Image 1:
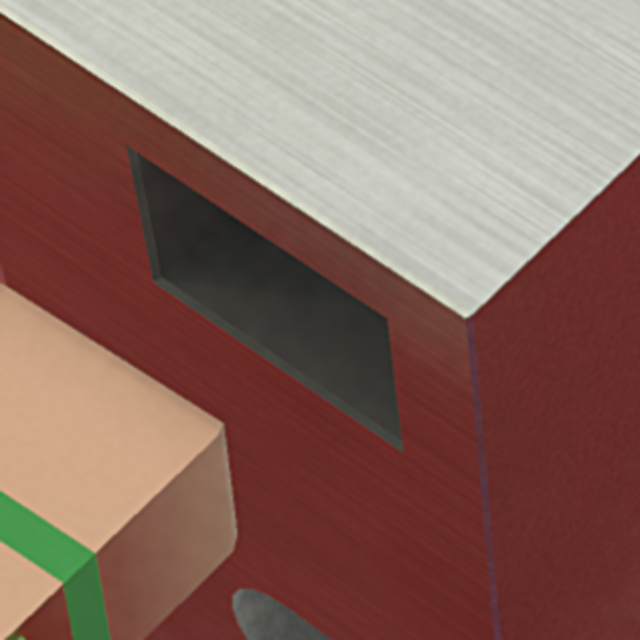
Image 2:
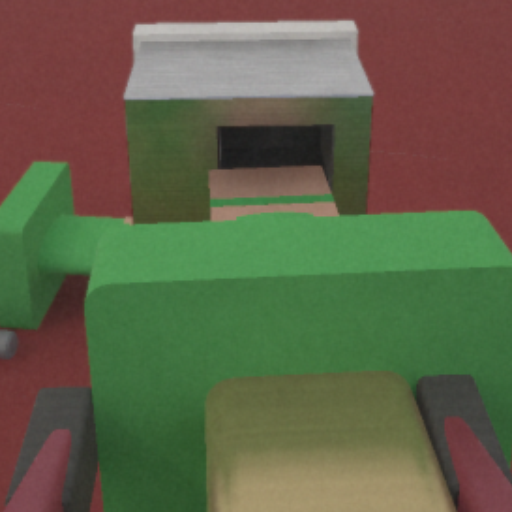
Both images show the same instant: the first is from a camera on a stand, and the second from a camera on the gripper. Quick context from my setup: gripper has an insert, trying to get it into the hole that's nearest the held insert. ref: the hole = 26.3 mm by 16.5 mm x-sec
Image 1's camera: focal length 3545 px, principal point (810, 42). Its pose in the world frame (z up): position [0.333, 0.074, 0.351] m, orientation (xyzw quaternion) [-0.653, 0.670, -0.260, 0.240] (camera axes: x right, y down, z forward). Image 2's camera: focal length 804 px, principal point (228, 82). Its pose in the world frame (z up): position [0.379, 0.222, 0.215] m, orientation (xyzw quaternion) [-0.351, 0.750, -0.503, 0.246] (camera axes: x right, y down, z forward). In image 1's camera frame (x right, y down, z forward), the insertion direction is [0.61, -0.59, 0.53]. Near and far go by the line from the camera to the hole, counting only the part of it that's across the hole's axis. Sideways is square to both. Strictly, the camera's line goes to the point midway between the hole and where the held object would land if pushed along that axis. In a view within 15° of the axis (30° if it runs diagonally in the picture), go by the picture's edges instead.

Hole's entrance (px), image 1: (265, 299)
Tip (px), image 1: (116, 407)
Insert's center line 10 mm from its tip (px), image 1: (25, 491)
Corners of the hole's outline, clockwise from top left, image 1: (131, 152), (382, 319), (397, 445), (157, 281)
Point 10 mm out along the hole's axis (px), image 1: (175, 381)
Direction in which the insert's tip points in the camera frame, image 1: [0.57, -0.57, 0.59]
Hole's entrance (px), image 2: (275, 159)
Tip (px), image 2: (265, 196)
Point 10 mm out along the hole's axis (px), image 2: (278, 179)
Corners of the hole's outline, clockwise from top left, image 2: (219, 128), (332, 126), (330, 189), (220, 190)
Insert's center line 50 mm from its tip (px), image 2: (291, 338)
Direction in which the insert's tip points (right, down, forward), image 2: [-0.04, -0.32, 0.95]
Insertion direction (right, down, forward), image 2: [0.00, -0.37, 0.93]
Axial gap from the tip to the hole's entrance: 13.7 mm
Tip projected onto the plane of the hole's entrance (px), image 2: (262, 167)
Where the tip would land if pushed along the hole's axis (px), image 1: (239, 296)
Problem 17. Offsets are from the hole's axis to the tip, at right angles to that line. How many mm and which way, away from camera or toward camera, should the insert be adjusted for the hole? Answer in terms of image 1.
3.3 mm toward the camera.
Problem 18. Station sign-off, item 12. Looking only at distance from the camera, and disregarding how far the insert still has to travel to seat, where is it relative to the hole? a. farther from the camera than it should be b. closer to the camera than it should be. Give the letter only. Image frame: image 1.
a
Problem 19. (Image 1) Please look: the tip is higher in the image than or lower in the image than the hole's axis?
Higher
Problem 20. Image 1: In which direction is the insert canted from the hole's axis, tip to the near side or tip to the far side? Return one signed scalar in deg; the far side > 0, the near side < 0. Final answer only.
+3.8
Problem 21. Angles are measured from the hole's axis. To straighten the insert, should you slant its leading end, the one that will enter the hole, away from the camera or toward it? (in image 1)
toward
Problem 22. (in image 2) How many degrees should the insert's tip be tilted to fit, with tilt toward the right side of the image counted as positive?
2.7°
